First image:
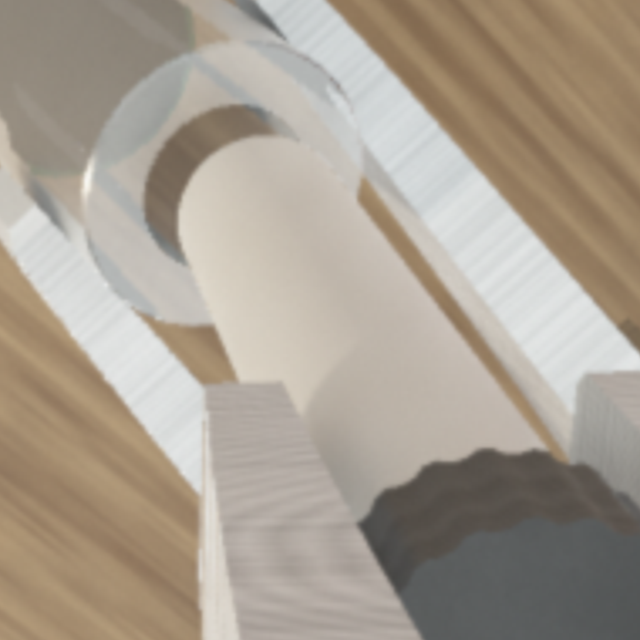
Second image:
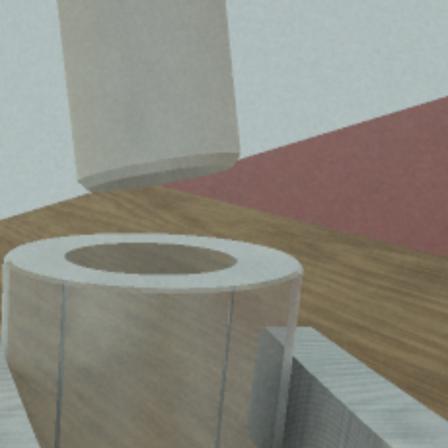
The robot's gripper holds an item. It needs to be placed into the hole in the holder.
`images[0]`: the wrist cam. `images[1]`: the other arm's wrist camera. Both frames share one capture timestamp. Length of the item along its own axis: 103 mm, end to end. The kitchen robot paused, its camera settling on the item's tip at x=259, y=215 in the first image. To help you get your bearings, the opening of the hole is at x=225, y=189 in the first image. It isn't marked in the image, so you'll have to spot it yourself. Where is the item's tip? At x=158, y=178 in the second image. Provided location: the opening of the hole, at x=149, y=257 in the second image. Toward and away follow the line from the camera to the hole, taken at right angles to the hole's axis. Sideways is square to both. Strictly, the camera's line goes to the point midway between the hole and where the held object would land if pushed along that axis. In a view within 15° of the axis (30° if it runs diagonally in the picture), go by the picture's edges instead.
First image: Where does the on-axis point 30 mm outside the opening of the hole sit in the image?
x=350, y=299
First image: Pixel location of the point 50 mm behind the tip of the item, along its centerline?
x=354, y=378
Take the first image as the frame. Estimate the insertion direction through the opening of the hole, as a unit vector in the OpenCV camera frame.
[-0.24, -0.49, 0.84]
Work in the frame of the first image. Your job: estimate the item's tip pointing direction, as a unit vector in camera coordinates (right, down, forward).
[0.02, -0.41, 0.91]
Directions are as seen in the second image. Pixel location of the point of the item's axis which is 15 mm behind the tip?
x=142, y=29
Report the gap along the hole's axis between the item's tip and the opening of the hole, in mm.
8.2 mm
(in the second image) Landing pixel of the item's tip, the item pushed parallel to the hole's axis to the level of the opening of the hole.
x=152, y=258
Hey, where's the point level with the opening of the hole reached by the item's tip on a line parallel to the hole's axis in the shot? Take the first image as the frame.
x=228, y=188
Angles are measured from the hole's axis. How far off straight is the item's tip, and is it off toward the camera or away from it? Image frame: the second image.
12.3°, toward the camera
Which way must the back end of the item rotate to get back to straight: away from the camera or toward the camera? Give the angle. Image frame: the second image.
Toward the camera, 12.3°
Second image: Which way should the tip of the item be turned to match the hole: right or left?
Left
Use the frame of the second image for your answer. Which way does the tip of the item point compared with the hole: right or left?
Right
